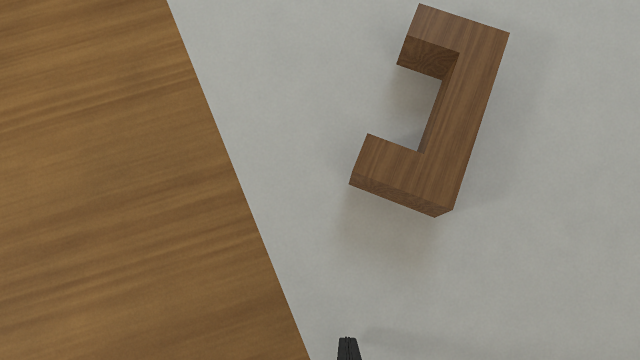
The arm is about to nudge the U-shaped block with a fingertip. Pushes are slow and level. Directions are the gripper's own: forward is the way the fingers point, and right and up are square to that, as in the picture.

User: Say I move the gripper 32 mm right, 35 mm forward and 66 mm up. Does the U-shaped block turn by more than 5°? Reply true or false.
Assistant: false

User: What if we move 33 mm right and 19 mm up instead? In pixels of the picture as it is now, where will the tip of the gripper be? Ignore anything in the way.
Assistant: (425, 305)

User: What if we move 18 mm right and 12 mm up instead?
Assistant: (389, 319)
